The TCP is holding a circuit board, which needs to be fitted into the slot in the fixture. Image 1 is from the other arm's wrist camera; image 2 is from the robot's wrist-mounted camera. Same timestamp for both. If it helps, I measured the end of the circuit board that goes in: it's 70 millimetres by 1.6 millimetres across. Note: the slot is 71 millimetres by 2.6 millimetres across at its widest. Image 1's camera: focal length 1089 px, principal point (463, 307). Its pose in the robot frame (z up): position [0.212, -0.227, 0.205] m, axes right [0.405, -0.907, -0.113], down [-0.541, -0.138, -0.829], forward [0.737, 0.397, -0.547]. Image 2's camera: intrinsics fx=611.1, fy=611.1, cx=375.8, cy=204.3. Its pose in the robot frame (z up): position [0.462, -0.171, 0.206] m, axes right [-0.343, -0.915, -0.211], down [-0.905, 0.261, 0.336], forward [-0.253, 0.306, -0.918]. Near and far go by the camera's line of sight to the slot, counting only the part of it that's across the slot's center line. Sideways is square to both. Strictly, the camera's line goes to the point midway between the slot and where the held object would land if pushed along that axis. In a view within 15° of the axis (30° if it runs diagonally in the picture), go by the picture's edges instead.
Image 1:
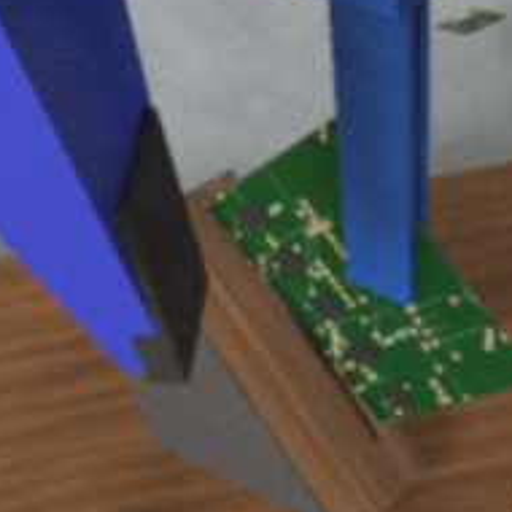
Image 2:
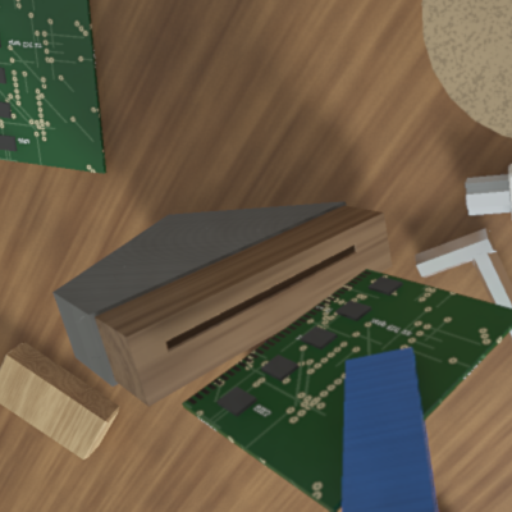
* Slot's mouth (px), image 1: (306, 327)
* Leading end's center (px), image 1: (296, 315)
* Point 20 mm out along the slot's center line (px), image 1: (348, 310)
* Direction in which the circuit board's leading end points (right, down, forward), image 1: [-0.62, 0.23, 0.75]
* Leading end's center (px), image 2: (285, 329)
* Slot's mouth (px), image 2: (273, 291)
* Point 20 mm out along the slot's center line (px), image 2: (315, 306)
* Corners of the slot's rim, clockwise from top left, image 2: (168, 340), (354, 245), (355, 252), (170, 349)
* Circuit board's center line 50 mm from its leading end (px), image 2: (414, 385)
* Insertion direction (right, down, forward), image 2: [-0.71, -0.12, 0.69]
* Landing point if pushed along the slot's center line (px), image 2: (263, 320)
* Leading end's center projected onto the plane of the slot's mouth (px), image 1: (274, 325)

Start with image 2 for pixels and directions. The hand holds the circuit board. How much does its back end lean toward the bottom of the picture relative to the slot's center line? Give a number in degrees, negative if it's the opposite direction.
0

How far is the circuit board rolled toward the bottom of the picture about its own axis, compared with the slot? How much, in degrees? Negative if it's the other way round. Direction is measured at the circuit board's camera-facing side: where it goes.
7

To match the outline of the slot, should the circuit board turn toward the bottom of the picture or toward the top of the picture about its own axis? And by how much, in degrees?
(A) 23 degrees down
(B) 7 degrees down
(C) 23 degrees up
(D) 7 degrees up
D

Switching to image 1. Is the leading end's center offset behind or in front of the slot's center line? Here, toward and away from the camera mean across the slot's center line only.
In front

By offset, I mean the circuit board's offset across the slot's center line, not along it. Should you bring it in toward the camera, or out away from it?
Out away from it
